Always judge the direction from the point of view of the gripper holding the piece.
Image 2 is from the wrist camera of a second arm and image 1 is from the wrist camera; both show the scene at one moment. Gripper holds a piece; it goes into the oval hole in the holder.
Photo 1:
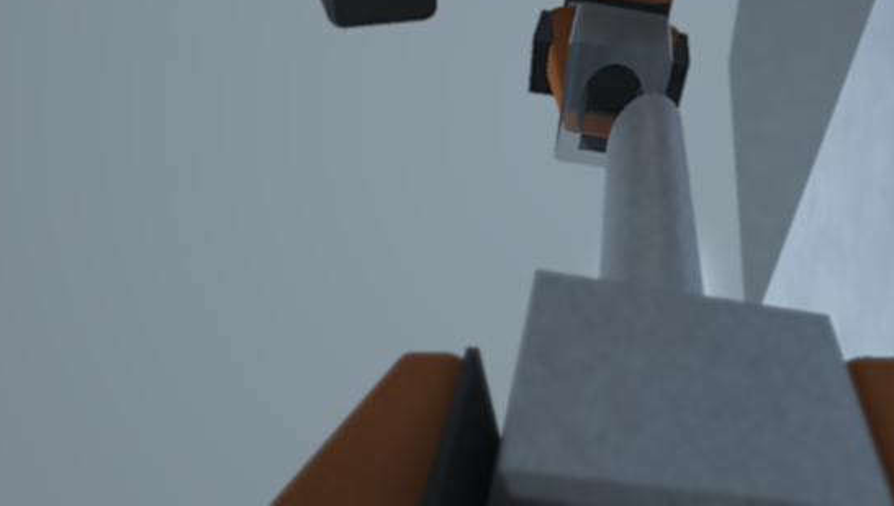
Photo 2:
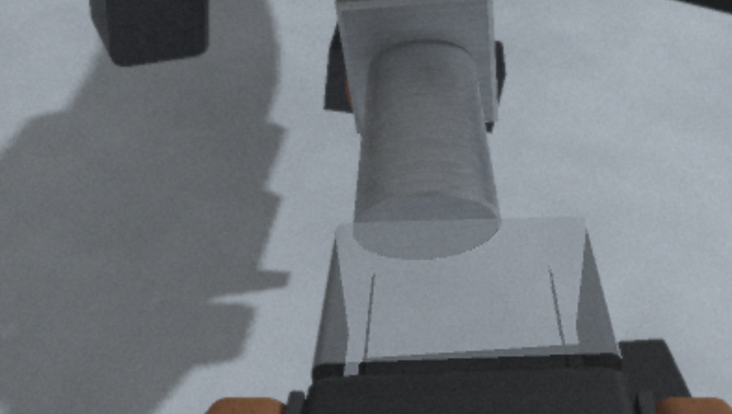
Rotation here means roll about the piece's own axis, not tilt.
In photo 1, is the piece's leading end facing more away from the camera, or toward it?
away
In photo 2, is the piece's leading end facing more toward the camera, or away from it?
toward
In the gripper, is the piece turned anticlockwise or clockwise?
clockwise
